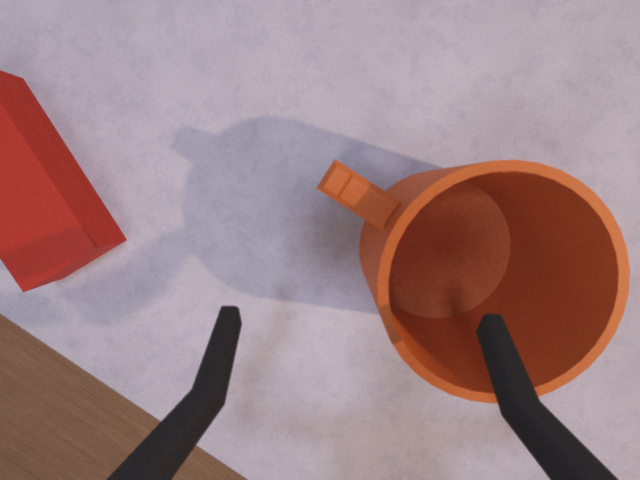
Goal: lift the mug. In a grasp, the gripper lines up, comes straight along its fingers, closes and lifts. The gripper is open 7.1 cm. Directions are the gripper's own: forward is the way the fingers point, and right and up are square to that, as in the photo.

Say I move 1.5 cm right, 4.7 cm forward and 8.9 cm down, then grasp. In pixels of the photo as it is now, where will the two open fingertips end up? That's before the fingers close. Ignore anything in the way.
(304, 348) and (438, 353)

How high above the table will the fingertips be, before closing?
0.4 cm

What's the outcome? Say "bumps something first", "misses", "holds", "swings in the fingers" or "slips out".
misses
